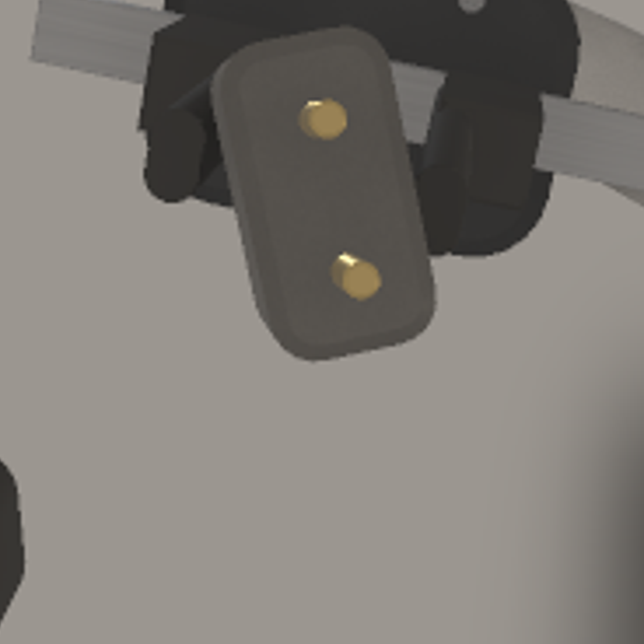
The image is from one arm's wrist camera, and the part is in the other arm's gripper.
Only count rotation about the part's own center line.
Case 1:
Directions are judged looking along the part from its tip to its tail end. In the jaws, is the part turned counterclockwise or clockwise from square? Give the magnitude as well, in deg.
23° counterclockwise

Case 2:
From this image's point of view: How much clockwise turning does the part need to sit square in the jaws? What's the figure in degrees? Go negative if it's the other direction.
23
